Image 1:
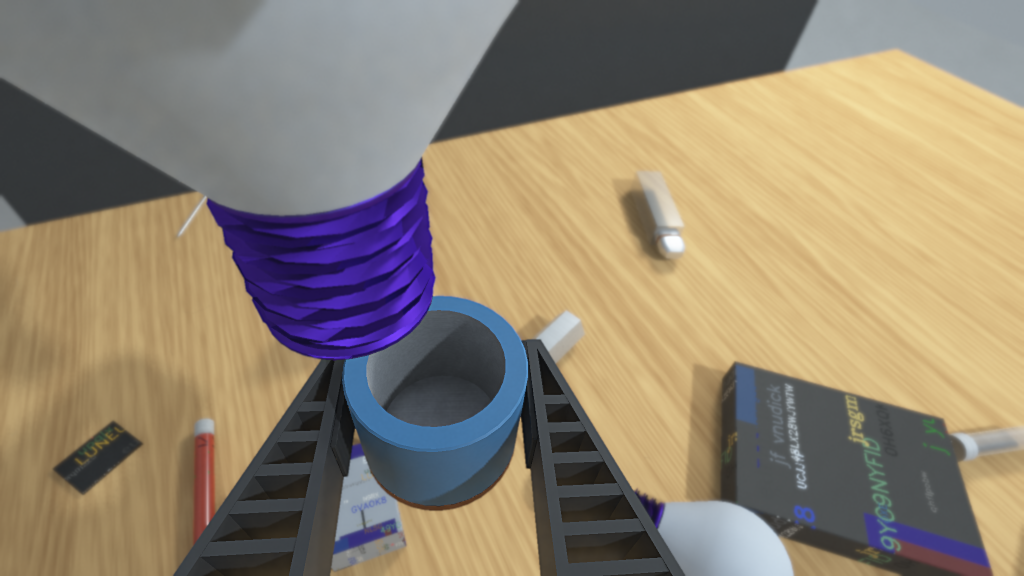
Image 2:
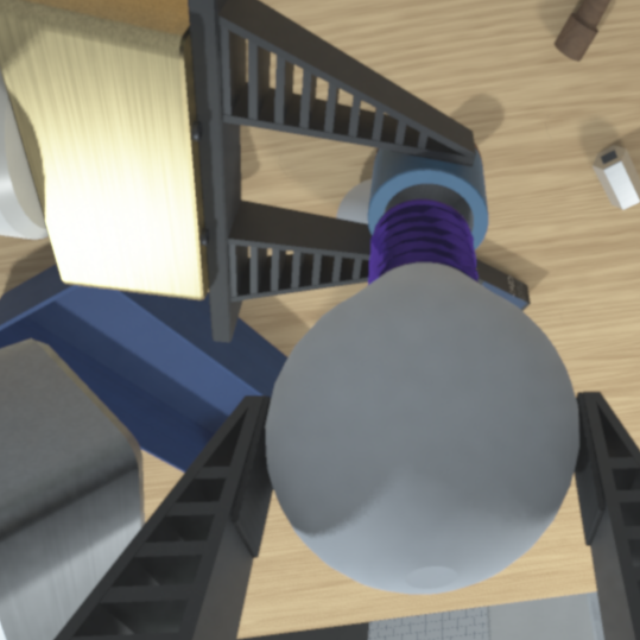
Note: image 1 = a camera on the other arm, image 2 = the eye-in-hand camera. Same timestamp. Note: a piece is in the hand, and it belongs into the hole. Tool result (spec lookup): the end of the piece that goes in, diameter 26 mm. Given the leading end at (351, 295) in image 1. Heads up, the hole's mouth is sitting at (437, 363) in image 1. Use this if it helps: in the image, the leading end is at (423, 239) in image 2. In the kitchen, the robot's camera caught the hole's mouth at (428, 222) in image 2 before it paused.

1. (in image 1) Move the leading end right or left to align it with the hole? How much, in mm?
right, 12.5 mm
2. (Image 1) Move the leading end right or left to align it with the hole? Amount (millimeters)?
right, 12.5 mm
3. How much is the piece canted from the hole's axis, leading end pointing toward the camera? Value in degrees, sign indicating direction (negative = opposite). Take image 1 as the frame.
1
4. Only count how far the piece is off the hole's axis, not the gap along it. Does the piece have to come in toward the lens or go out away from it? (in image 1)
out
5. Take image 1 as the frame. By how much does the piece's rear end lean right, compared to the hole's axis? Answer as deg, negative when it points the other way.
-1
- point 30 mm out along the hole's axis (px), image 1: (430, 253)
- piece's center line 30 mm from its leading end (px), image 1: (302, 112)
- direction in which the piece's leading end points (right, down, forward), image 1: [-0.05, 0.68, 0.73]
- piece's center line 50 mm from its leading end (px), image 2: (426, 391)
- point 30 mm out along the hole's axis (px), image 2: (428, 289)
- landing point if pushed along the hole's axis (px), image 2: (423, 186)
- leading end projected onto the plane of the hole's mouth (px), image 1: (372, 381)
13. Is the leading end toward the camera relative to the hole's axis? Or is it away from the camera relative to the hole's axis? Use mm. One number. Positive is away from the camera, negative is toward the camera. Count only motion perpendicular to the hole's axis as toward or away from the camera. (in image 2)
-12.5
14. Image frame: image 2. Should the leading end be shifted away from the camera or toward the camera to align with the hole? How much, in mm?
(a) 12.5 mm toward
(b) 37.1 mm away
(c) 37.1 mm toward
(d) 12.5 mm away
d
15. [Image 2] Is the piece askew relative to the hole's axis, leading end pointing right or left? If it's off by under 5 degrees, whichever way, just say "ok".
ok
